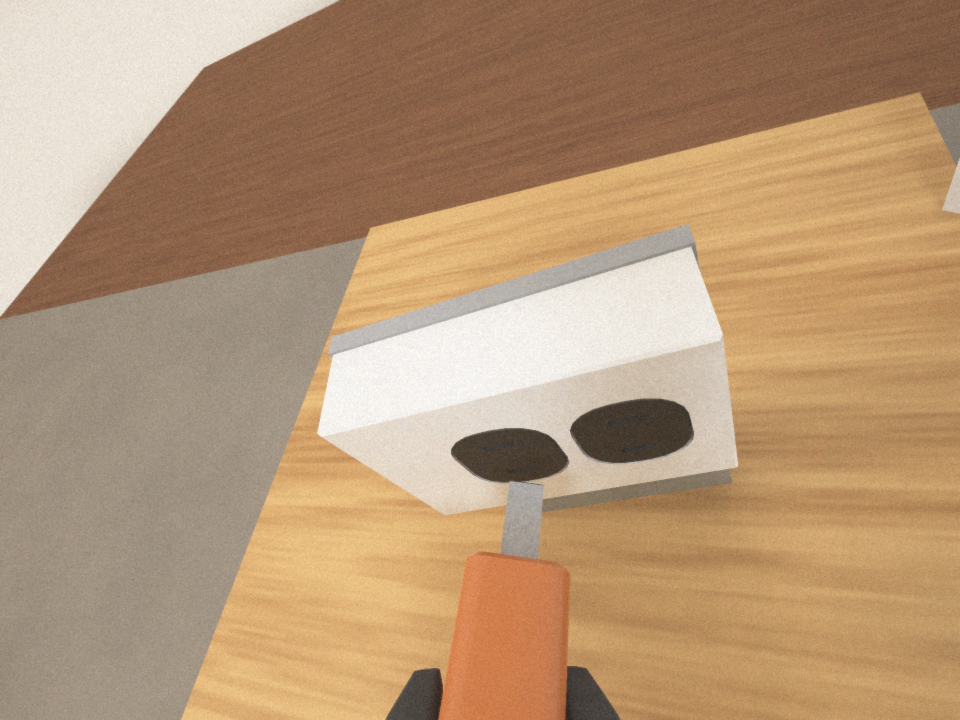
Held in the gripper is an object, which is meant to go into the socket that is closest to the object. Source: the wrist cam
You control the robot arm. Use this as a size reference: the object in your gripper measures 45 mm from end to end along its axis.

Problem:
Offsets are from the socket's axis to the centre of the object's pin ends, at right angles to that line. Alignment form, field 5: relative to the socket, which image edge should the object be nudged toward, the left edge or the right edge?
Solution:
Left edge
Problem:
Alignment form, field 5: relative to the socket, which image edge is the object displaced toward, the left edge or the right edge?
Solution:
Right edge
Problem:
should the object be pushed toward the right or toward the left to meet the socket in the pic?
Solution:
toward the left
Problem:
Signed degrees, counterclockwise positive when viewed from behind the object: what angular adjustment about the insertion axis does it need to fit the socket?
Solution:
+22.6
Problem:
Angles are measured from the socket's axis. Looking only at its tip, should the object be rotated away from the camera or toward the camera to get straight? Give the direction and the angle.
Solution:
Toward the camera, 6.3°
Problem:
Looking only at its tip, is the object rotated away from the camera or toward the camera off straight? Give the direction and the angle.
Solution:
Away from the camera, 6.3°
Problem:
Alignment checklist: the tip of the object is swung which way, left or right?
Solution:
right
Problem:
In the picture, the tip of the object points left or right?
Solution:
right
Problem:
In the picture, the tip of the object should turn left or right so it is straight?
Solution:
left
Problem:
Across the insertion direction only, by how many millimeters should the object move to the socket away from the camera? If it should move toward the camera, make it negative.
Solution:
+2.4 mm
